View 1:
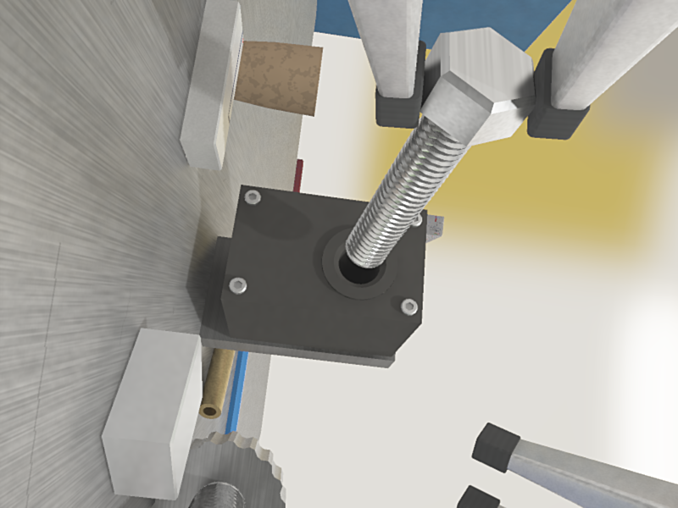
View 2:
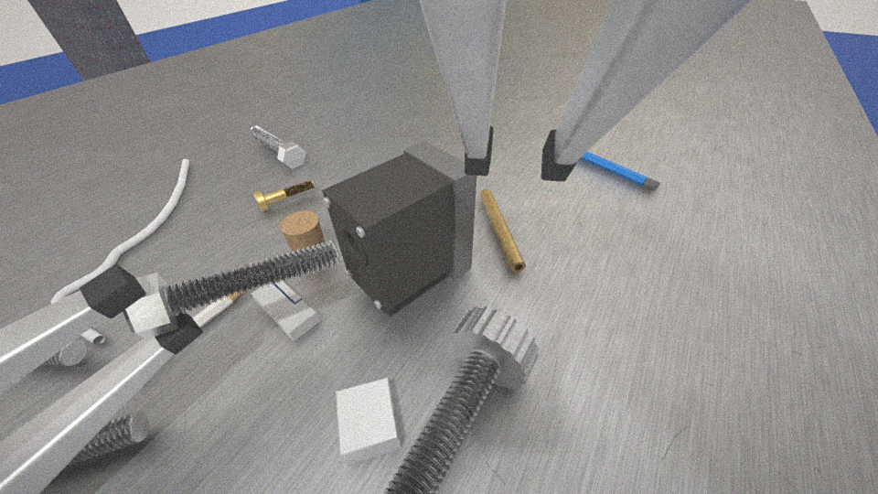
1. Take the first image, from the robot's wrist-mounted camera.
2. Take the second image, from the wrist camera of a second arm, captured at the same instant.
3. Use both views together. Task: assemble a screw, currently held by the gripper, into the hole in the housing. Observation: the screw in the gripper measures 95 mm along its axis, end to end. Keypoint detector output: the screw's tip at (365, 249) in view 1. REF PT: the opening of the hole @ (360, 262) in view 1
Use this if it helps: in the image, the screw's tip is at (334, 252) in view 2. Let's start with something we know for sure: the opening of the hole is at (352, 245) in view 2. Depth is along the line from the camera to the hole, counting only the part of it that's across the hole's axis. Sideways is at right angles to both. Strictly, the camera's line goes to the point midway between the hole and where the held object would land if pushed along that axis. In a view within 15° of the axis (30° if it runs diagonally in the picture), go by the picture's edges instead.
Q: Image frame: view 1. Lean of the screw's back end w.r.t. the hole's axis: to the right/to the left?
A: Right

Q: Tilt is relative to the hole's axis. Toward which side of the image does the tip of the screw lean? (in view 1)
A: Left

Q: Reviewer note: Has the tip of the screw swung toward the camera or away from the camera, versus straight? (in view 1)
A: The tip has swung 10° toward the camera.

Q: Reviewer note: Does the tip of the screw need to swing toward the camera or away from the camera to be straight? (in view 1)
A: The tip needs to swing 10° away from the camera.

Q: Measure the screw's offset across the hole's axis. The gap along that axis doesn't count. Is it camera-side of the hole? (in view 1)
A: No.

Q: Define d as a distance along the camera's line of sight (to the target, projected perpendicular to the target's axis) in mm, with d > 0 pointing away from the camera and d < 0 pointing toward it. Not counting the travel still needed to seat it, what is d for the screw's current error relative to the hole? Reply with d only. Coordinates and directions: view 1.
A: 1.0
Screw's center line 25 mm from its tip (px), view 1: (388, 215)
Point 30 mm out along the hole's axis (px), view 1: (372, 232)
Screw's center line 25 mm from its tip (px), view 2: (290, 265)
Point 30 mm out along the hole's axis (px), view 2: (305, 270)
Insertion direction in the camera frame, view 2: [0.75, -0.48, 0.46]
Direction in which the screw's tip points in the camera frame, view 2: [0.83, -0.27, 0.49]
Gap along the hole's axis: 11.0 mm
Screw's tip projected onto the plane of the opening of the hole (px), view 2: (351, 244)
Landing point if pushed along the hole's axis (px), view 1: (361, 260)

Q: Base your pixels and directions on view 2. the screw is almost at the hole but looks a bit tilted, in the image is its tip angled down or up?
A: its tip is angled down.

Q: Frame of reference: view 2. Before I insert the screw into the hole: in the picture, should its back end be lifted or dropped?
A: Dropped
